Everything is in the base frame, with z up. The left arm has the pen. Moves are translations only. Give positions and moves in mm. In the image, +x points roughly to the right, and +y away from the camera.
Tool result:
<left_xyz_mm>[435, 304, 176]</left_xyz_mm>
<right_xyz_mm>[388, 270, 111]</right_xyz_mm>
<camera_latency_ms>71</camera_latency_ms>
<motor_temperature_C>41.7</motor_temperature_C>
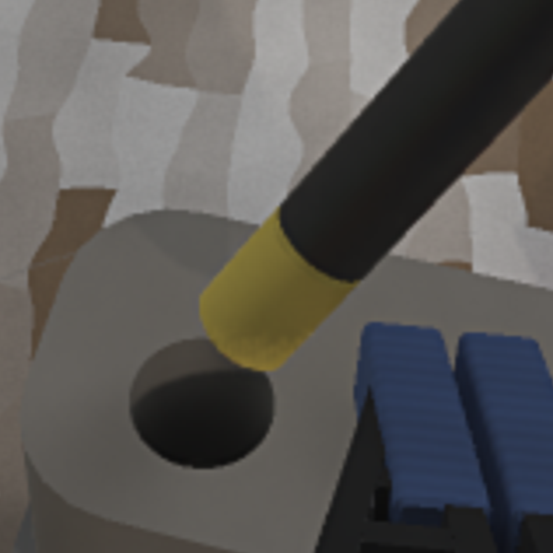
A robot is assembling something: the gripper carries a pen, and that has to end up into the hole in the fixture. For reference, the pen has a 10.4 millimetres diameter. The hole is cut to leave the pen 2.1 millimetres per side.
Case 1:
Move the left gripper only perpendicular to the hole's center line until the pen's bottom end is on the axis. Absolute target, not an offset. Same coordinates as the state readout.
[432, 302, 176]

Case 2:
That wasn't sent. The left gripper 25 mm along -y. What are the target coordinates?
[435, 279, 176]
